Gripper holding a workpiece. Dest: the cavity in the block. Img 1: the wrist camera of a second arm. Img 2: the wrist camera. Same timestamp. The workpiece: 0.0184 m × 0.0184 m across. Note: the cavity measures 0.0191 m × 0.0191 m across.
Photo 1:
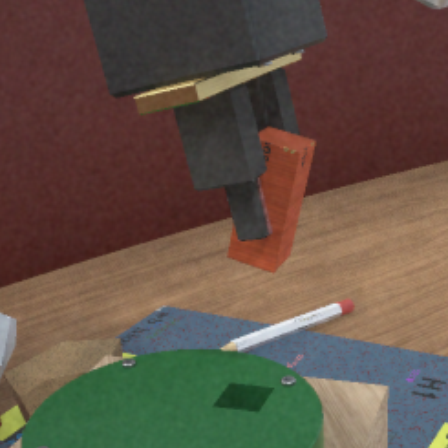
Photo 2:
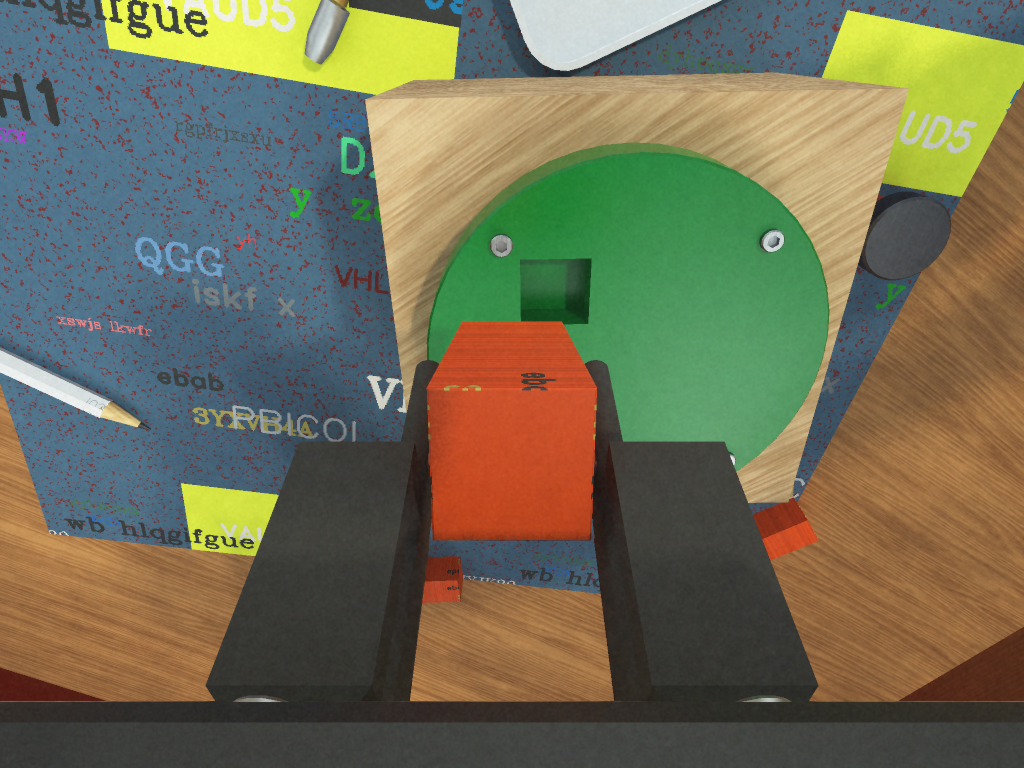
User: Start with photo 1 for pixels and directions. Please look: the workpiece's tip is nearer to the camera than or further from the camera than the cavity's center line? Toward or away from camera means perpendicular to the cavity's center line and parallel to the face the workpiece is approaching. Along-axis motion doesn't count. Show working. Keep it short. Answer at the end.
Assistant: Photo 1: leading end at (259, 256), cavity at (243, 397)
Photo 2: leading end at (512, 369), cavity at (555, 292)
Let g be the gap along the axis, d the offset away from photo 1's camera, and s the offset to the right in photo 1
s ≈ 10.1 mm
In photo 1 it looks 51.2 mm out along the axis: 0.87 g + 0.5 d - 0.01 s = 51.2
In photo 2 it looks -10.5 mm across the axis (right is positive): -0.98 d - 0.2 s = -10.5
Solving: g = 54.0 mm, d = 8.7 mm
Answer: Further

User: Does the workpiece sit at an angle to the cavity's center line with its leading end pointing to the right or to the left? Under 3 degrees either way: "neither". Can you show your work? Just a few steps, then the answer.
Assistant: Leading end at (259, 256)
30 mm back along its center line: (274, 182)
If it were straight, that would be at (253, 178)
The difference has a component of 20.8 px to the right
At about 2.81 px/mm, that's 20.8 / 2.81 = 7.4 mm
Its rear end leans asin(7.4 / 30) = 14° that way, so its leading end points to the left
Answer: Left

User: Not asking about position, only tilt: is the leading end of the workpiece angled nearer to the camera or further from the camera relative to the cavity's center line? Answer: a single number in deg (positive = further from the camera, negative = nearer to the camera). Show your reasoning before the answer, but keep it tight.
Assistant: If it were straight, the workpiece would be seen about 70° from end-on
It's seen about 65° from end-on
Its rear end leans 70 - 65 = 5° nearer to the camera, so its leading end points further from the camera
Answer: 5

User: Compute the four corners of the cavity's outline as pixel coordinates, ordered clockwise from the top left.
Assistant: (229, 382), (274, 387), (258, 412), (212, 406)

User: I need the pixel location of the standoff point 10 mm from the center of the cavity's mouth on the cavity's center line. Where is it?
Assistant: (241, 374)

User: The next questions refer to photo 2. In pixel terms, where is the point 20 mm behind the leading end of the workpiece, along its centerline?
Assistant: (512, 399)

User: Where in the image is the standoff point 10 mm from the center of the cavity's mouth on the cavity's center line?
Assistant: (557, 307)

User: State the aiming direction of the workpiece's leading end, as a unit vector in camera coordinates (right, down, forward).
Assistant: [0.00, -0.26, 0.97]

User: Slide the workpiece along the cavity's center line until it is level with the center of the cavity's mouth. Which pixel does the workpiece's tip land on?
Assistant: (511, 272)

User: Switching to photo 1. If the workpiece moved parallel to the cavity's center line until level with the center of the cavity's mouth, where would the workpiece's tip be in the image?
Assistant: (268, 384)
